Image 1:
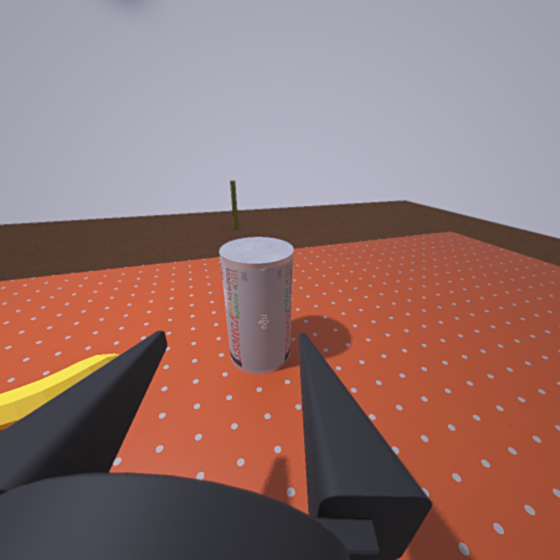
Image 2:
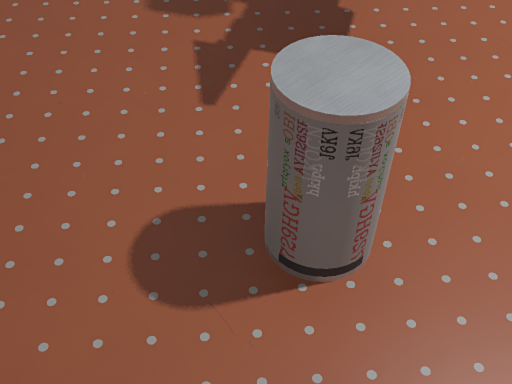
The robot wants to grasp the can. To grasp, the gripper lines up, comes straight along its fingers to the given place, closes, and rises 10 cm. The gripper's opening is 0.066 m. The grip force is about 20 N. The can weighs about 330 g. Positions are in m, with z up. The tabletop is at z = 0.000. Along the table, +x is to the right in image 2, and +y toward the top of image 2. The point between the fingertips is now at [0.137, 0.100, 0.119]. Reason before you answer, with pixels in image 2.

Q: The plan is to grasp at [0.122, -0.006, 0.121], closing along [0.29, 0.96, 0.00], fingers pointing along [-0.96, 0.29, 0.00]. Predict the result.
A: Open fingertips: [359, 106] and [381, 31]
Their height above the table: 0.121 m
Way in: a finger hits the can at [383, 109].
Answer: A finger hits the can on the way in.
